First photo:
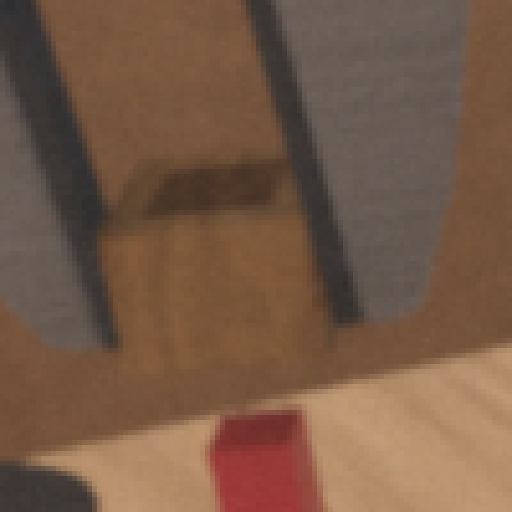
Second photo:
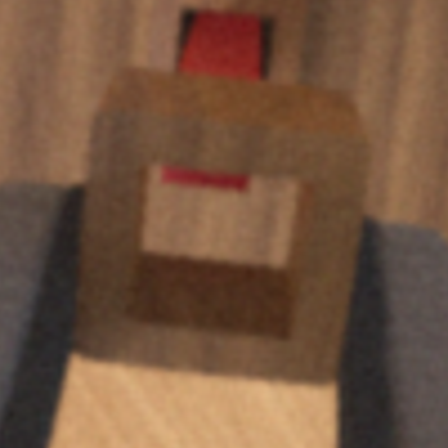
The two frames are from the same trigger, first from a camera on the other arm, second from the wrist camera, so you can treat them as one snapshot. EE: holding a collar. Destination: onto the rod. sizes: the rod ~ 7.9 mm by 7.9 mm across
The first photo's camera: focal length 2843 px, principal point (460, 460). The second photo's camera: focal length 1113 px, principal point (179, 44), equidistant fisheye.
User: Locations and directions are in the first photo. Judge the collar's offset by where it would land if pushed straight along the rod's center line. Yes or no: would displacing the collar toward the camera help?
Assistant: No

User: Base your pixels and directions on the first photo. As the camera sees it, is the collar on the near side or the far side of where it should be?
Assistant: the near side

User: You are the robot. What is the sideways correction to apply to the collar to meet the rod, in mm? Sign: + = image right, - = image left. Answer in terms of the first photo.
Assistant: -1.4 mm

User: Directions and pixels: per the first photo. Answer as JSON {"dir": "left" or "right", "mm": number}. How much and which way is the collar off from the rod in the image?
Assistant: {"dir": "right", "mm": 1.4}
